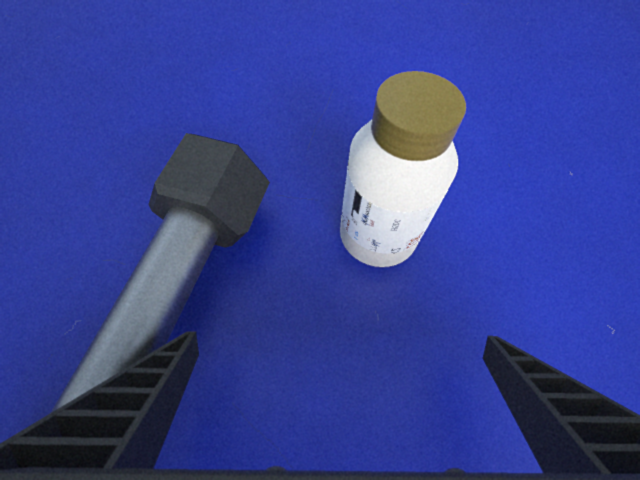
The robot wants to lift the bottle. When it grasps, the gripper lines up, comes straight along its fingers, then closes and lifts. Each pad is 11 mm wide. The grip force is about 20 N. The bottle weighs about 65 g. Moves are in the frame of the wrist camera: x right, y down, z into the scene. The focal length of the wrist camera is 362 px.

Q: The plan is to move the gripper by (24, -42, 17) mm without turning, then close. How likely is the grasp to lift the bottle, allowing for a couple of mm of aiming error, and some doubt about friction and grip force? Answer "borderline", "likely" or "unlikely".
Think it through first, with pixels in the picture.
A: Open fingertips: (268, 232) and (523, 236)
Their height above the table: 29 mm
Way in: clear.
The fingers overlap it by 8 mm from their tips.
They meet a corner or a slope.
That's too steep for friction to hold.
Answer: unlikely
